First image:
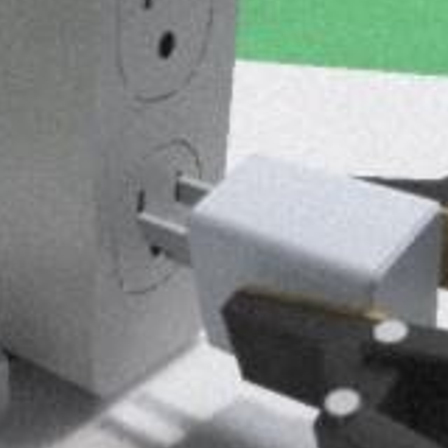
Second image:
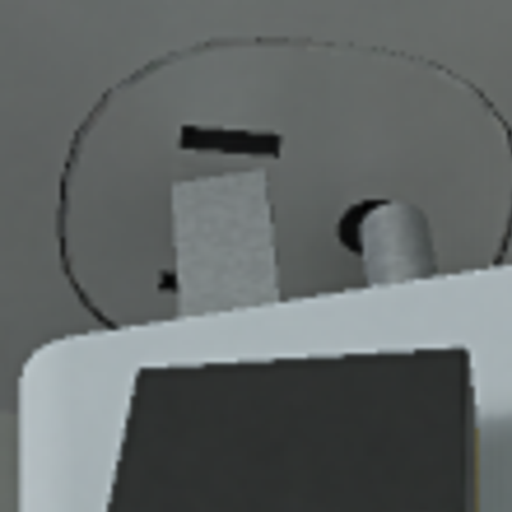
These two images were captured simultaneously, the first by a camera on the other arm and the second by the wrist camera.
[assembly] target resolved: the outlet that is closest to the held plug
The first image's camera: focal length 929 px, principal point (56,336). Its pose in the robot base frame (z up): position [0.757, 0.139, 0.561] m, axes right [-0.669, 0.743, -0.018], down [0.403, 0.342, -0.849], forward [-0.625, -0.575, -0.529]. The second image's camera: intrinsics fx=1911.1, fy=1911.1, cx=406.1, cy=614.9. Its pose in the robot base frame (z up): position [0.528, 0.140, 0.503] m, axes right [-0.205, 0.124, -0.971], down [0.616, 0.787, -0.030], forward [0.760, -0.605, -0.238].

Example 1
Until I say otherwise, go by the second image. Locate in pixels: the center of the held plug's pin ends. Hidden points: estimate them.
(310,237)

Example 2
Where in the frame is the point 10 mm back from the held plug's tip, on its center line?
(323,343)

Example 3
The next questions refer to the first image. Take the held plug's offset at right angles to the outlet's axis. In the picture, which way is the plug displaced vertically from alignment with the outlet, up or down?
Down

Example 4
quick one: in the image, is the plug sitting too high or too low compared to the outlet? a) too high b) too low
b

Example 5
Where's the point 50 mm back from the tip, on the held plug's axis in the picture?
(390,311)

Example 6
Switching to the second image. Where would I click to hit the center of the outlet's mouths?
(291,221)

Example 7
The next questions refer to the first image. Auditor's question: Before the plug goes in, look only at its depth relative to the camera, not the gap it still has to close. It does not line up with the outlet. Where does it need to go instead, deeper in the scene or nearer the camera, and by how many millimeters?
Nearer the camera, 0.6 mm

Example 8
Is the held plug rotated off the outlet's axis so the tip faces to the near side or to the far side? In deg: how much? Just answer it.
far side, 2 degrees

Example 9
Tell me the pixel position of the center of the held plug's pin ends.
(164,226)

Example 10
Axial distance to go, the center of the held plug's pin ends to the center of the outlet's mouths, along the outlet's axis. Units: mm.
1.6 mm

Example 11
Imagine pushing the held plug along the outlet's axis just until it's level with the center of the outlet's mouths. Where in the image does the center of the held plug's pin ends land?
(158,224)

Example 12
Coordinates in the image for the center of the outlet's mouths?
(158,219)

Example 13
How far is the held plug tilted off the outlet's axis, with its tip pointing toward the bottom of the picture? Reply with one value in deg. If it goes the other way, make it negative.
-2

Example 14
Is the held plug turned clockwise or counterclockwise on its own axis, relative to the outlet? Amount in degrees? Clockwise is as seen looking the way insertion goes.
counterclockwise, 19 degrees

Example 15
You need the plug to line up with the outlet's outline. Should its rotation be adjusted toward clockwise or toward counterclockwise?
It should be adjusted toward clockwise.

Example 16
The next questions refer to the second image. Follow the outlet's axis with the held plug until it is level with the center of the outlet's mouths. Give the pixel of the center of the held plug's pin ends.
(308,222)

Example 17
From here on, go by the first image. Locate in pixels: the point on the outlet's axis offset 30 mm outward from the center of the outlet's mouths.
(288,262)
